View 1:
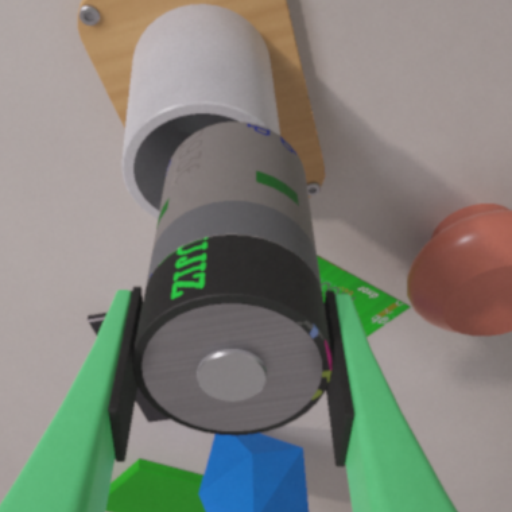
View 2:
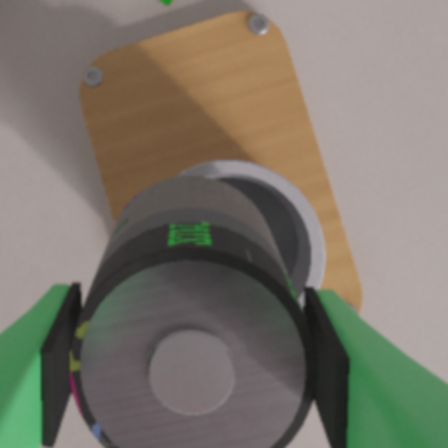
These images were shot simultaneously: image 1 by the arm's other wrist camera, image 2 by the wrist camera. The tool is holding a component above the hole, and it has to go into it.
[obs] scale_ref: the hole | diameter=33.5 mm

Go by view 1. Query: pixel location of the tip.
(235, 186)
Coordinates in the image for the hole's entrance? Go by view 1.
(203, 172)
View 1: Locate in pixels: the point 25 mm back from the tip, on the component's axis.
(234, 247)
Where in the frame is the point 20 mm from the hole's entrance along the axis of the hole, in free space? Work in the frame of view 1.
(204, 230)
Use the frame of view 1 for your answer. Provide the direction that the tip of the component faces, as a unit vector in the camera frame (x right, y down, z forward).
[0.02, -0.63, 0.77]
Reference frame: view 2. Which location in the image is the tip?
(190, 256)
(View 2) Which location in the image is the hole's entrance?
(228, 254)
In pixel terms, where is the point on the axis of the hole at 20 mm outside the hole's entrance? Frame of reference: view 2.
(227, 260)
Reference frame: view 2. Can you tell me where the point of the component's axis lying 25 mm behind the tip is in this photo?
(190, 292)
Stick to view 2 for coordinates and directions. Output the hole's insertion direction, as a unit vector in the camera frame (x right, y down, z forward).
[0.16, 0.04, 0.99]
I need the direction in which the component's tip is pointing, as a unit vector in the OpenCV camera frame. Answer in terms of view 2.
[0.11, -0.14, 0.98]
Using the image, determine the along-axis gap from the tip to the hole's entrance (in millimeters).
5.7
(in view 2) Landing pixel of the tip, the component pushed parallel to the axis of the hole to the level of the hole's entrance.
(191, 254)
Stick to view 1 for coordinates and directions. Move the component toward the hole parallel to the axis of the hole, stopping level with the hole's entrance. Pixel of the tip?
(234, 171)
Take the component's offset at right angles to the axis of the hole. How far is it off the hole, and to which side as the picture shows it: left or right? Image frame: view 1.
7.5 mm to the right
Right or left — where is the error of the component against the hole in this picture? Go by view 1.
Right
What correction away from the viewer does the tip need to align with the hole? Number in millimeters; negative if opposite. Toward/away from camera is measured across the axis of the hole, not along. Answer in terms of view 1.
0.0
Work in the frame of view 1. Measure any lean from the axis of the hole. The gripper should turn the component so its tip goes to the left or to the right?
So the tip goes to the left.
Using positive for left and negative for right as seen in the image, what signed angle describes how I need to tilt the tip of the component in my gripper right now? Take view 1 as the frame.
3°
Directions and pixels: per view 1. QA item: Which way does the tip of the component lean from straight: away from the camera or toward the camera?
The tip leans 10° away from the camera.
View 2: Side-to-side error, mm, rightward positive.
-7.5 mm
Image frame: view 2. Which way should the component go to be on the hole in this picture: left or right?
right
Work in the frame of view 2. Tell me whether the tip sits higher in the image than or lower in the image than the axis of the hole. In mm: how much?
0.2 mm lower
